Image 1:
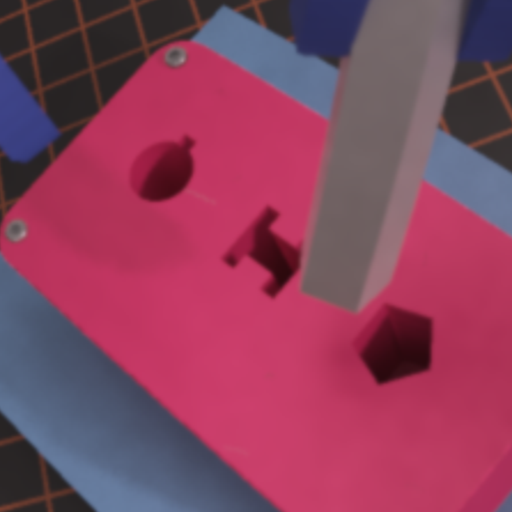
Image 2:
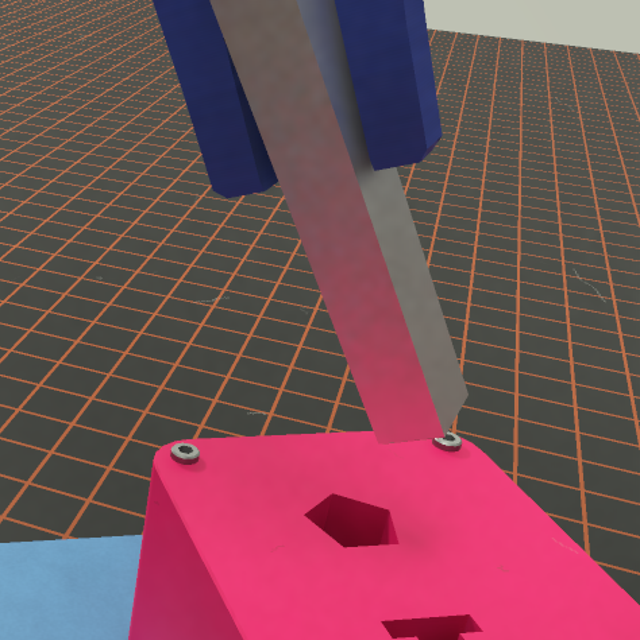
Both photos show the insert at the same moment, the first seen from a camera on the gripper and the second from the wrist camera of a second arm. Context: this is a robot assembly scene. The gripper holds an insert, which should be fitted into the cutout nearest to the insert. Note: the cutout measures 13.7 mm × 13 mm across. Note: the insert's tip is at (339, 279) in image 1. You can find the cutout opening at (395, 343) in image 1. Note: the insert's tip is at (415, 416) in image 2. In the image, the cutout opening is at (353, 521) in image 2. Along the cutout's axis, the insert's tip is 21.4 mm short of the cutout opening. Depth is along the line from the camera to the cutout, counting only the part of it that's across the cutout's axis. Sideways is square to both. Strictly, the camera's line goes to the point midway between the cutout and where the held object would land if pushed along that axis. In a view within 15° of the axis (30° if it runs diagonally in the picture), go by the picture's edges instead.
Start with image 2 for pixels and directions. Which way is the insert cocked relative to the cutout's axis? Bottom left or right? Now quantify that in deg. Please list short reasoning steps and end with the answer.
Bottom at (415, 416)
50 mm back along its center line: (298, 83)
If it were straight, that would be at (520, 32)
The difference has a component of 198.4 px left
At about 9.42 px/mm, that's 198.4 / 9.42 = 21.1 mm
Its back end leans asin(21.1 / 50) = 25° that way, so its bottom points right
So: Right, 25°
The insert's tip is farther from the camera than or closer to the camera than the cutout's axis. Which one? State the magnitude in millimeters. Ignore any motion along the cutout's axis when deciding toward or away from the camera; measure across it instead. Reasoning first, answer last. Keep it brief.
Image 2: bottom at (415, 416), cutout at (353, 521)
Image 1: bottom at (339, 279), cutout at (395, 343)
Let g be the gap along the axis, d the offset away from image 2's camera, and s the offset to the right in image 2
s ≈ 4.4 mm
In image 2 it looks 15.7 mm out along the axis: 0.84 g + 0.55 d - 0.01 s = 15.7
In image 1 it looks 11.0 mm out along the axis: 0.34 g - 0.94 d + 0.03 s = 11.0
Solving: g = 21.3 mm, d = -3.9 mm
So: Closer, 3.9 mm
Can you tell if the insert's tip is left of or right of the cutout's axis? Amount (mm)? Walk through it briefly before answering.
Bottom at (415, 416), cutout at (353, 521)
Gap along the axis ≈ 21.4 mm
Pushed straight in, it lands at (381, 544)
Its miss has a component of 32.6 px right
Scale that way ≈ 7.38 px/mm
Offset = 32.6 / 7.38 = 4.4 mm
So: Right, 4.4 mm
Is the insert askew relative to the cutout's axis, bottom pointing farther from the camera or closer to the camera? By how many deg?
Farther, 16°
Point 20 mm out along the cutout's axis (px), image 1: (379, 297)
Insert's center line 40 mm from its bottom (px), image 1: (400, 36)
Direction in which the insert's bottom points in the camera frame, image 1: [0.00, 0.74, 0.68]
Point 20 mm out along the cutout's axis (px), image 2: (383, 404)
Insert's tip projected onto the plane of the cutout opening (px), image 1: (362, 330)
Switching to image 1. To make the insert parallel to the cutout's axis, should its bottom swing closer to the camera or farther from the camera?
Farther
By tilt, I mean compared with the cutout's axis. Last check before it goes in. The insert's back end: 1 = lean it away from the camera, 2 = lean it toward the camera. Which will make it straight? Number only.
2
